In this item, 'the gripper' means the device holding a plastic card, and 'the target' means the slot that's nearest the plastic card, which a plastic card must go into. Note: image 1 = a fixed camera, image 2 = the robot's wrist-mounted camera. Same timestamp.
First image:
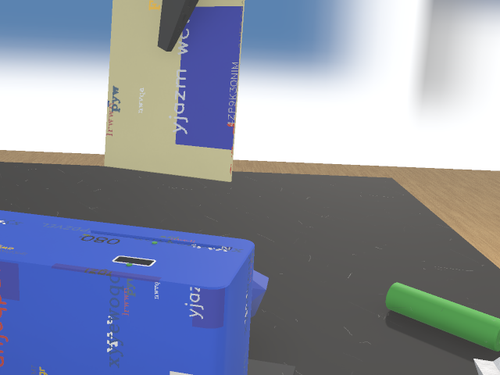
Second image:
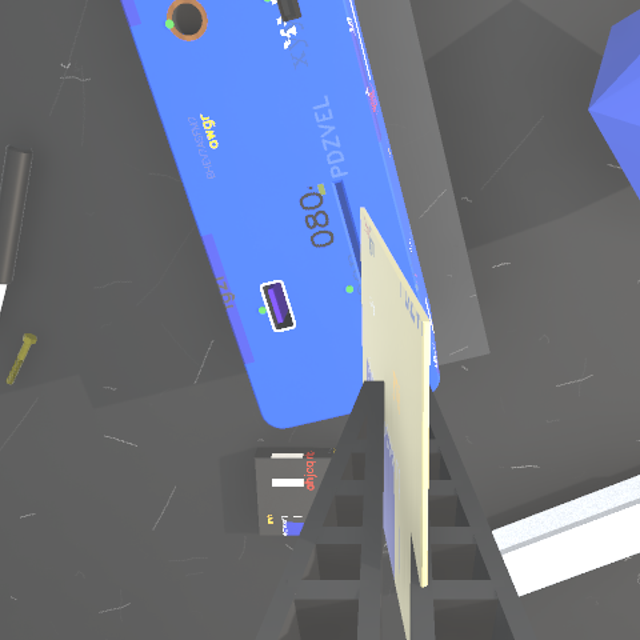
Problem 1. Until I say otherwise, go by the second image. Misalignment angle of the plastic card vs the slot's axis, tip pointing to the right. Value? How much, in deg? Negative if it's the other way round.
-7
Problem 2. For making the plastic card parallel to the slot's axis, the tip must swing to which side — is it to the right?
yes
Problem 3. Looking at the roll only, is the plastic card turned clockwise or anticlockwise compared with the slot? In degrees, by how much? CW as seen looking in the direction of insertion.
clockwise, 14°
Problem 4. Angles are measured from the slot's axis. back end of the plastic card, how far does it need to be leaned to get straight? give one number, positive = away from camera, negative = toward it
+3°
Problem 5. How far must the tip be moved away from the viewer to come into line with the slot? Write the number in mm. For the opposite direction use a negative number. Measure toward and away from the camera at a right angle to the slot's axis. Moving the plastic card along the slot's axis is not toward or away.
-2
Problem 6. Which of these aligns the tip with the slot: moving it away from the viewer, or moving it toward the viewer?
toward
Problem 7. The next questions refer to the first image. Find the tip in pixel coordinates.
(164,173)
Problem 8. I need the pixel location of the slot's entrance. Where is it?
(158,239)
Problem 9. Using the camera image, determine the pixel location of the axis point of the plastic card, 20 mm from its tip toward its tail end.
(168,118)
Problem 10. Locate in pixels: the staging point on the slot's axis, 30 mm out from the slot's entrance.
(160,160)
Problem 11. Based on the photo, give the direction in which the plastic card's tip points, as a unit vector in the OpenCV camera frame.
[-0.08, 0.99, 0.11]
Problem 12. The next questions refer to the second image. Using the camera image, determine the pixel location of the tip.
(363,323)
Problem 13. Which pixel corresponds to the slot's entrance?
(365,285)
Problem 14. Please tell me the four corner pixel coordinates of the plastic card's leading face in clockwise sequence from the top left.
(360,213), (364,213), (367,425), (363,425)
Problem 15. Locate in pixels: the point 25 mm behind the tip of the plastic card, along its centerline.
(374,360)
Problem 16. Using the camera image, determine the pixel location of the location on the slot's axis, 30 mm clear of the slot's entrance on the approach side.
(360,323)
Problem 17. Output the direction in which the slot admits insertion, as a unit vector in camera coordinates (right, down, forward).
[0.00, -0.32, 0.95]
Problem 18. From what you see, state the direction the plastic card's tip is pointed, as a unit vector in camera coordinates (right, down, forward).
[-0.13, -0.29, 0.95]
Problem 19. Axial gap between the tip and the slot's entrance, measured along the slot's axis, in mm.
25 mm
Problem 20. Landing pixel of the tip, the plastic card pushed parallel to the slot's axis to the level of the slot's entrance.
(367,291)
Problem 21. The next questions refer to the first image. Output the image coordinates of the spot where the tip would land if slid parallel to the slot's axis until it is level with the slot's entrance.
(163,240)
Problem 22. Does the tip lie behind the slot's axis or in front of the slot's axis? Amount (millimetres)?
in front, 1 mm
